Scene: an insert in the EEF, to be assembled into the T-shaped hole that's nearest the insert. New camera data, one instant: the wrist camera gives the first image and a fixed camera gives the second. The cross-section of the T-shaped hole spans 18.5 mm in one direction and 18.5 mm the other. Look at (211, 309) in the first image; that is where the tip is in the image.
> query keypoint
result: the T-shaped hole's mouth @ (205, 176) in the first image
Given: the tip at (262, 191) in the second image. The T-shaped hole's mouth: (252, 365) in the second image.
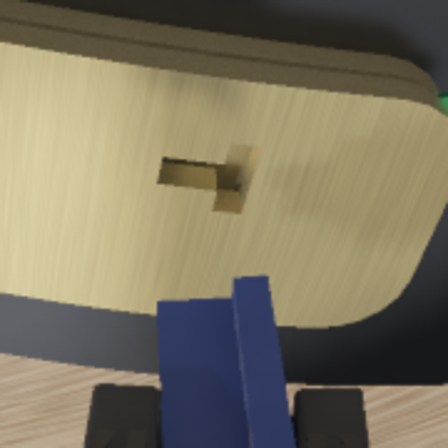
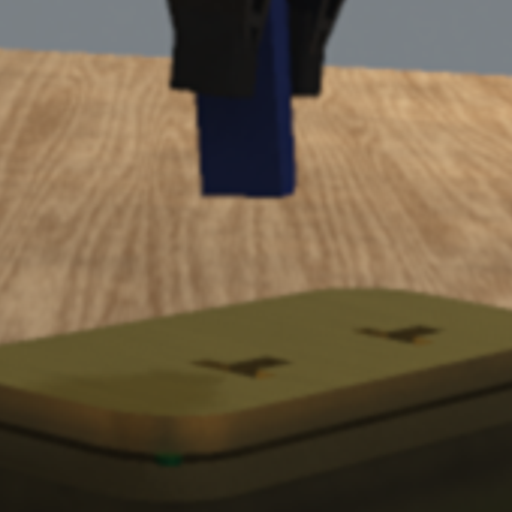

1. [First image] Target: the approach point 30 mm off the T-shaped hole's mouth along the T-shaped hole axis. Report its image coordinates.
(211, 287)
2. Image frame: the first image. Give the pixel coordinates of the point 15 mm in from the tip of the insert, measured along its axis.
(218, 385)
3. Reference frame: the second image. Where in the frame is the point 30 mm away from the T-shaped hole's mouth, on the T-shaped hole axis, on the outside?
(260, 216)
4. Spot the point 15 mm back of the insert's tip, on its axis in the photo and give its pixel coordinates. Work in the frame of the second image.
(257, 115)
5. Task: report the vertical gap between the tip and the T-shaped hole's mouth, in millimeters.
35.0
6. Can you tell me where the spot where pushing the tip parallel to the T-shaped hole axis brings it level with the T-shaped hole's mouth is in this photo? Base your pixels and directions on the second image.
(252, 365)
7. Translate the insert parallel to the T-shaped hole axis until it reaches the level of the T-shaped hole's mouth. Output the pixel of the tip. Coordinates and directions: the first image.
(204, 176)
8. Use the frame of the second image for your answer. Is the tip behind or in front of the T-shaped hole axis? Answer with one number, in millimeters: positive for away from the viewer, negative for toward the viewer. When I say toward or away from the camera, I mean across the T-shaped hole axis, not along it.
0.2
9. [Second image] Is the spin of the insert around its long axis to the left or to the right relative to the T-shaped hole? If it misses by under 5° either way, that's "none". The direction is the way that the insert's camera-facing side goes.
Right
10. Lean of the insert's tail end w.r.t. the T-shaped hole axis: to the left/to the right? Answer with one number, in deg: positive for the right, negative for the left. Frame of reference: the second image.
-7
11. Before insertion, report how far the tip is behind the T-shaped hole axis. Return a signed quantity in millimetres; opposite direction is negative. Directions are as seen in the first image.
-0.1
